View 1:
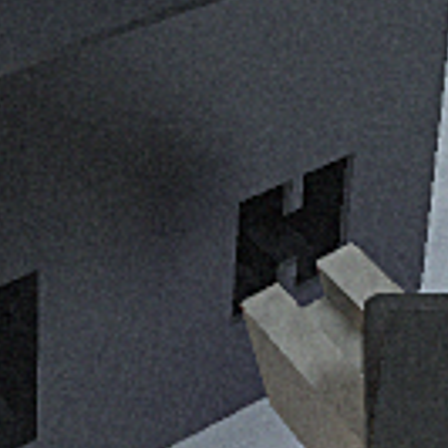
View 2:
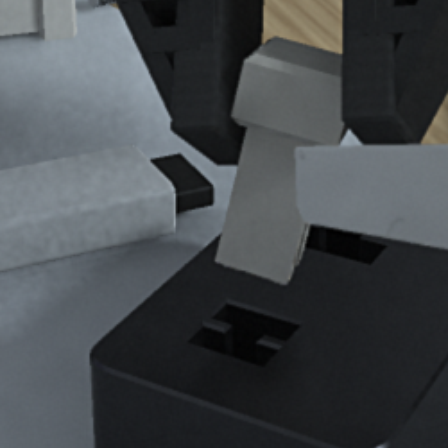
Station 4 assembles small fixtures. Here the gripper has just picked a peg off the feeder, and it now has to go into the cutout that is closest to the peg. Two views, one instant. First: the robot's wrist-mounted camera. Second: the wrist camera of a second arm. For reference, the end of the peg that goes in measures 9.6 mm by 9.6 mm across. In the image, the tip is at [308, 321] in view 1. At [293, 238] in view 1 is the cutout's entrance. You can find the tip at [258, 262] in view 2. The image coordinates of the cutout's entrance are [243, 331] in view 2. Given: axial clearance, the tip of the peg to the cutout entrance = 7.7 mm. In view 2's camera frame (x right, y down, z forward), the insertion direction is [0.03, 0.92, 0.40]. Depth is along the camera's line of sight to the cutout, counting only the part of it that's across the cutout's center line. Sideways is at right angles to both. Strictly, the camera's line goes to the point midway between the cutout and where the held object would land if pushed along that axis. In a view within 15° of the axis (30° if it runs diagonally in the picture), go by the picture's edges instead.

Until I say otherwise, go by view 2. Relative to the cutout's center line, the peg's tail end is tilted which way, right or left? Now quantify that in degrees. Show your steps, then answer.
Tip at [258, 262]
20 mm back along its center line: [294, 119]
If it were straight, that would be at [259, 122]
The difference has a component of 34.8 px right
At about 8.05 px/mm, that's 34.8 / 8.05 = 4.3 mm
Its tail end leans asin(4.3 / 20) = 12° that way, so its tip points left
Final answer: right, 12°

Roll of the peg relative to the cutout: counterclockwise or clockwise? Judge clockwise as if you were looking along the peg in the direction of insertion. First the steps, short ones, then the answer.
Across its tip, its midline runs from [223, 251] to [293, 273]
Matched to the cutout, that would run from [226, 248] to [290, 276]
So it's rolled about 14° counterclockwise
Final answer: counterclockwise

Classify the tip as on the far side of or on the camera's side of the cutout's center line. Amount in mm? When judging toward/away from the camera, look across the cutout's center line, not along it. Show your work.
View 2: tip at [258, 262], cutout at [243, 331]
View 1: tip at [308, 321], cutout at [293, 238]
Let g be the gap along the axis, d the offset away from view 2's camera, and s the offset to the right in view 2
s ≈ 1.8 mm
In view 2 it looks 8.9 mm out along the axis: 0.84 g + 0.55 d = 8.9
In view 1 it looks 3.9 mm across the axis (down is positive): 0.97 d - 0.23 s = 3.9
Solving: g = 7.7 mm, d = 4.4 mm
Final answer: far side, 4.4 mm

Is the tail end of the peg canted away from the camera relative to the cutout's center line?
yes

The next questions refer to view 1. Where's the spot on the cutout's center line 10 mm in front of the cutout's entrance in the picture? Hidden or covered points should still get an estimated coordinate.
[376, 309]

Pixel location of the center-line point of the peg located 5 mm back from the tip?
[341, 357]

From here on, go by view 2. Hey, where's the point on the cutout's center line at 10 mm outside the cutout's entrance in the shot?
[244, 264]

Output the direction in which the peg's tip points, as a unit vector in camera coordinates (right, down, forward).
[-0.20, 0.93, 0.30]

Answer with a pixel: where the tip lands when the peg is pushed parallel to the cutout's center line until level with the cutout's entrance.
[257, 312]

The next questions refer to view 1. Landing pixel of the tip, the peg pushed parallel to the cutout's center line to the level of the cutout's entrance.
[245, 265]

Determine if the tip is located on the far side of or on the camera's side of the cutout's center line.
camera's side

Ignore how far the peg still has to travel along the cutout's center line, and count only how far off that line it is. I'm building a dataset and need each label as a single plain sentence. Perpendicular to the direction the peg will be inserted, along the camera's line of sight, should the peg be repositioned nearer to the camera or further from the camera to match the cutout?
It should be repositioned further from the camera.
